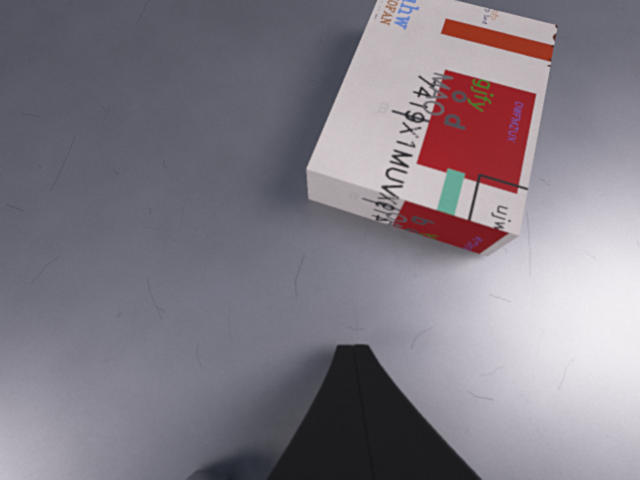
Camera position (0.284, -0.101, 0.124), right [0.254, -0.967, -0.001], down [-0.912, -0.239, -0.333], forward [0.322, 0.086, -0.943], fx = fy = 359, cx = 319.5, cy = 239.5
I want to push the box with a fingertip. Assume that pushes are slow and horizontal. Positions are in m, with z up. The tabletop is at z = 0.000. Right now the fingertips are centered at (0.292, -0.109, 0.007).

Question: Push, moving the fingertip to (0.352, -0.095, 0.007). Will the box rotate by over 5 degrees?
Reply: Yes
